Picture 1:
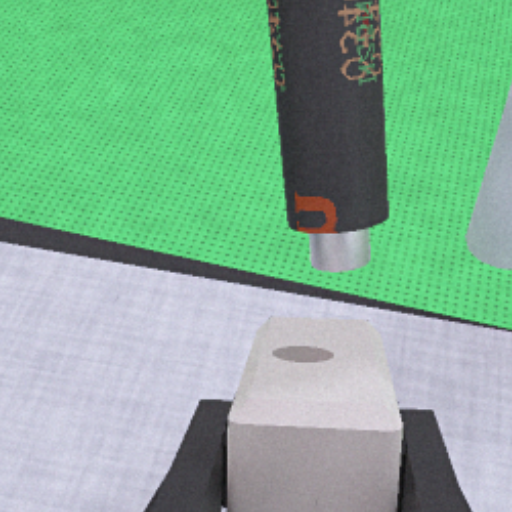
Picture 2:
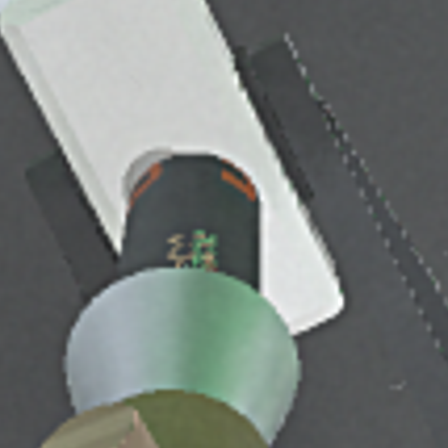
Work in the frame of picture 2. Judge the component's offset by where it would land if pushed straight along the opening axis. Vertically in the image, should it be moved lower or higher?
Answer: Lower
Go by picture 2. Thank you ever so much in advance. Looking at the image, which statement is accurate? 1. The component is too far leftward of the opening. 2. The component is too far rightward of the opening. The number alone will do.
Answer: 2
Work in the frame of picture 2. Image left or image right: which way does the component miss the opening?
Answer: Image right
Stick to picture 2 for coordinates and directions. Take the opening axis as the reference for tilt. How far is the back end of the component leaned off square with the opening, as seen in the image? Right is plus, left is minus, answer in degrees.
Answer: -2.0°
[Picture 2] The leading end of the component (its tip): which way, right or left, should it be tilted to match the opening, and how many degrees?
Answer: Left, 2.0°
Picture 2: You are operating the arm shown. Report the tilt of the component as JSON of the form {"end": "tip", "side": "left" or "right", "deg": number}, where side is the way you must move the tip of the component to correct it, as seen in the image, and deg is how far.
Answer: {"end": "tip", "side": "left", "deg": 2.0}
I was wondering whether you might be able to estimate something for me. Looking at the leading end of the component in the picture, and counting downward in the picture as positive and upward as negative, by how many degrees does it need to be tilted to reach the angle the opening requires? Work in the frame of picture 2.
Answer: +10.7°
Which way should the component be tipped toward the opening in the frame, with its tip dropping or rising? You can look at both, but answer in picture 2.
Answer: dropping
